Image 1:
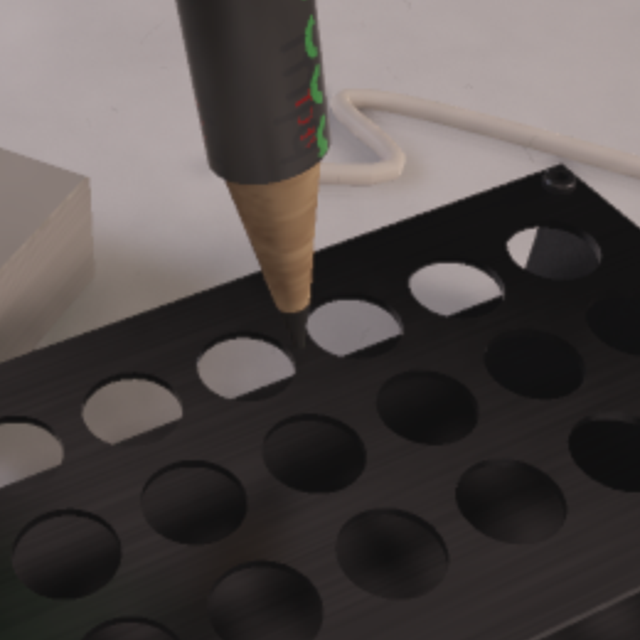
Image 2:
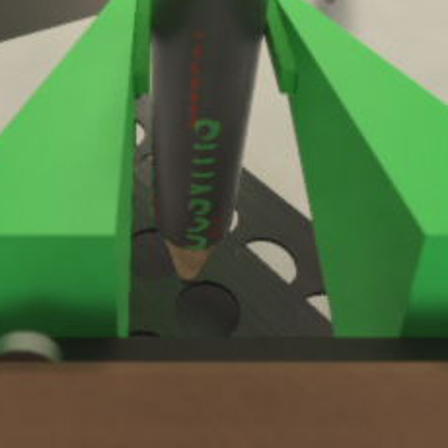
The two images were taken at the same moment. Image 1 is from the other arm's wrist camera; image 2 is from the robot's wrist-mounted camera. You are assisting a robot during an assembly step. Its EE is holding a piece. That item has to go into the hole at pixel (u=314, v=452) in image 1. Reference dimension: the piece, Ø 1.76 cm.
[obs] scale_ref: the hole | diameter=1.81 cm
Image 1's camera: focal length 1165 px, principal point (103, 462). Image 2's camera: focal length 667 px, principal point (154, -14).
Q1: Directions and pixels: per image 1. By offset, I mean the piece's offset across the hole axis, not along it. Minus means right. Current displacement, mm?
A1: 5 mm

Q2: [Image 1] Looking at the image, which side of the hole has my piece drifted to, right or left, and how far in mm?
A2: Left, 5 mm

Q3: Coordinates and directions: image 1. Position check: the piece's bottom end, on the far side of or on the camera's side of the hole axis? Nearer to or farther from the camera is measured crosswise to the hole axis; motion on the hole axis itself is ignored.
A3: Far side

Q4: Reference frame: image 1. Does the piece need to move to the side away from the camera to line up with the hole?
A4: No
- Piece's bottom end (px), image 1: (299, 345)
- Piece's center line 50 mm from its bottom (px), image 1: (256, 72)
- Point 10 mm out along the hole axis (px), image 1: (320, 414)
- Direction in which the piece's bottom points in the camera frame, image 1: [0.23, 0.67, 0.71]
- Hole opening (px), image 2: (207, 309)
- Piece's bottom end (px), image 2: (186, 285)
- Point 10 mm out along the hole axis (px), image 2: (209, 287)
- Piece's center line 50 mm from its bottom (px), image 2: (194, 180)
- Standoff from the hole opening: 18 mm
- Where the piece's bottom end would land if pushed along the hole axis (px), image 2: (183, 328)
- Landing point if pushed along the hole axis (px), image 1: (289, 418)
